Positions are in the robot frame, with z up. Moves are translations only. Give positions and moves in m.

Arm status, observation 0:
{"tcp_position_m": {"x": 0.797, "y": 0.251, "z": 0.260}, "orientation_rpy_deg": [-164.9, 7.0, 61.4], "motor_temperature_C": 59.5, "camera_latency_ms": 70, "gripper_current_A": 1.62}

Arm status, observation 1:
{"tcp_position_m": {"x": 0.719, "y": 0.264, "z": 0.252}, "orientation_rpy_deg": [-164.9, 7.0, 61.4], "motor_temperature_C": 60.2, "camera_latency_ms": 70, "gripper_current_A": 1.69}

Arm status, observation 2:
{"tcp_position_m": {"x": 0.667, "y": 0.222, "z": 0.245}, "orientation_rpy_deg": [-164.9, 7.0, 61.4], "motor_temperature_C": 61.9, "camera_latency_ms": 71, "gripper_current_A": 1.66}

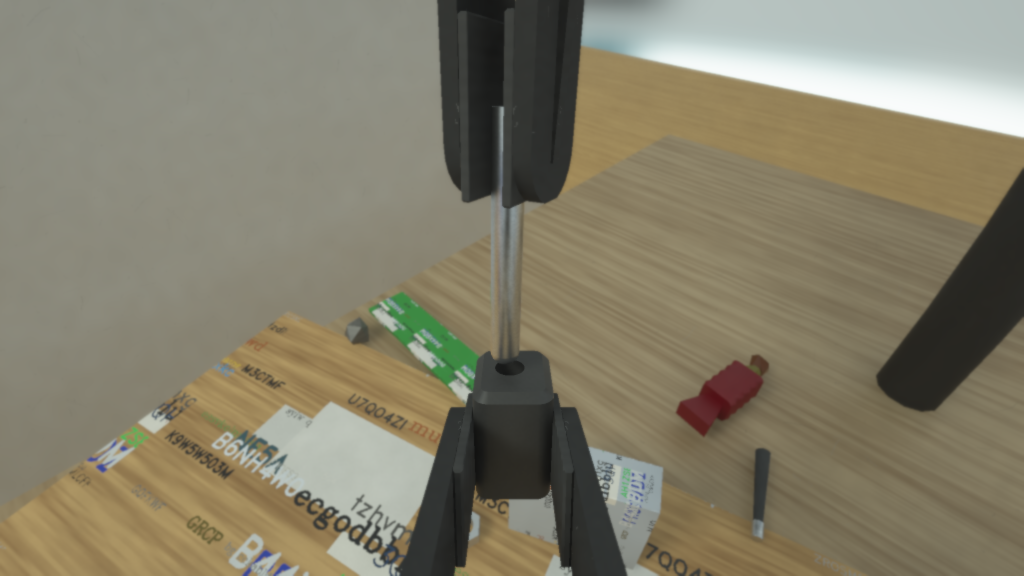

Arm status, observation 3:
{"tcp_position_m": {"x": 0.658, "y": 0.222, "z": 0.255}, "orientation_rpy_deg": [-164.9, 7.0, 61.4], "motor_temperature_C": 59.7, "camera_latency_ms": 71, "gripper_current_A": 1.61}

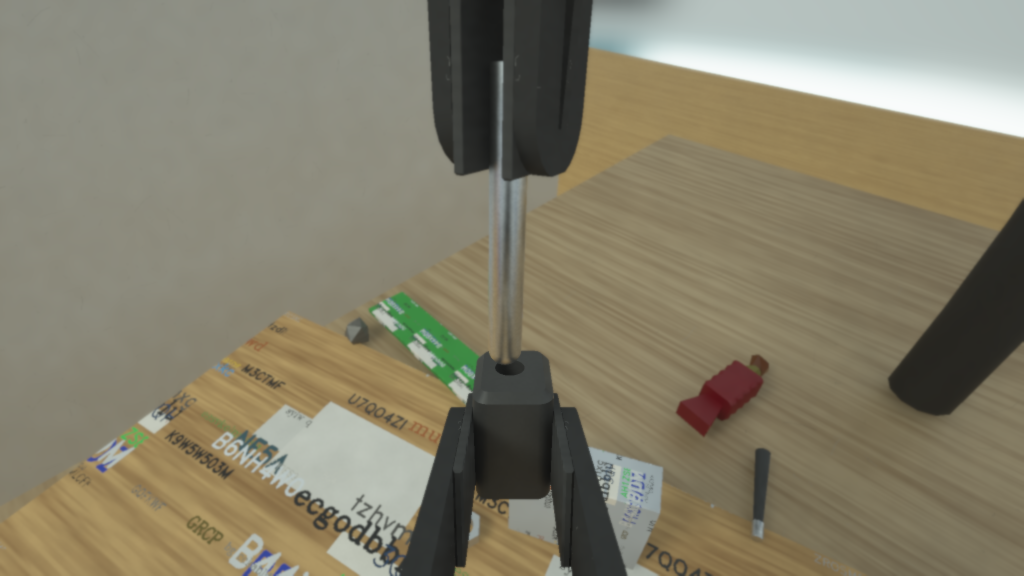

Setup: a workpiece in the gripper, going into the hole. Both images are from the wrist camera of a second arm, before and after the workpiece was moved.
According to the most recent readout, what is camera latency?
71 ms

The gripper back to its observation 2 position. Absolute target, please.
{"x": 0.667, "y": 0.222, "z": 0.245}
